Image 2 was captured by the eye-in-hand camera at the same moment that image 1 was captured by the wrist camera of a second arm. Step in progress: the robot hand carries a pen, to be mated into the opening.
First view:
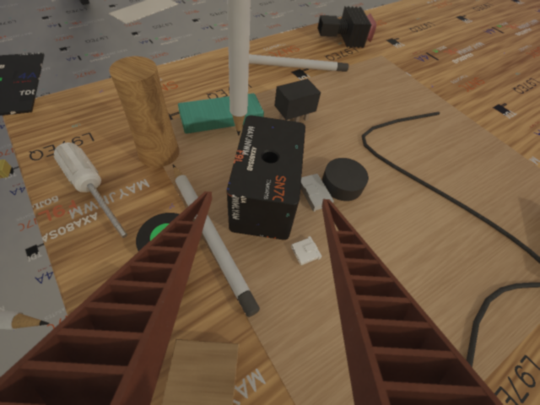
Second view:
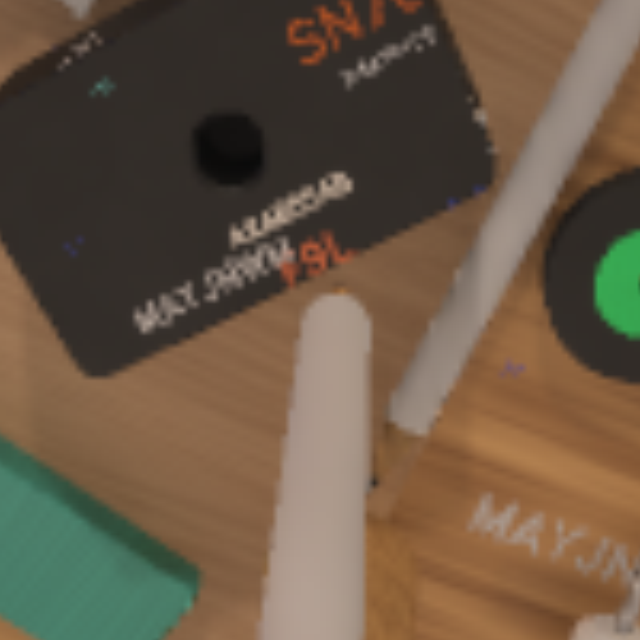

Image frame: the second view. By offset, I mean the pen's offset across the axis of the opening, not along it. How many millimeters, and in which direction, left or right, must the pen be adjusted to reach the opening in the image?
19 mm, left
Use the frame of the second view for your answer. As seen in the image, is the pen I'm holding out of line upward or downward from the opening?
downward
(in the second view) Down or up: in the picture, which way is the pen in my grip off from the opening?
down
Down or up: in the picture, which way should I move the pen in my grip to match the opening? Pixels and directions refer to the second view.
up
